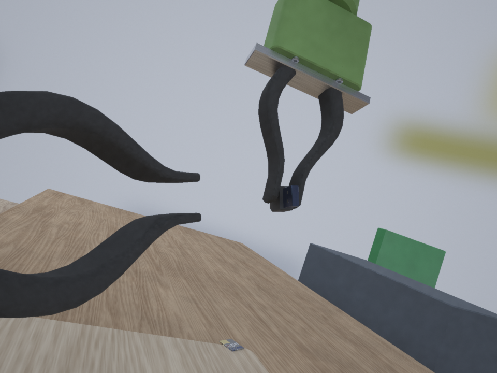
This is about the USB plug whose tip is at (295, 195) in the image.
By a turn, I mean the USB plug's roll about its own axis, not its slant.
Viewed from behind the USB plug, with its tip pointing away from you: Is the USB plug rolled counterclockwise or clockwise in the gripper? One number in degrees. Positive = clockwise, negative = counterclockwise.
+16
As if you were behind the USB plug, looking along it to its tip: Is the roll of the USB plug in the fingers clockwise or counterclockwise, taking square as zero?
clockwise
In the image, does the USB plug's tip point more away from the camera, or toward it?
toward
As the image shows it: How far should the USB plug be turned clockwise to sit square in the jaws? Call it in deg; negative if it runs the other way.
+16
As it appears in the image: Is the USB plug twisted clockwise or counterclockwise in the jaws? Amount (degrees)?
counterclockwise, 16 degrees
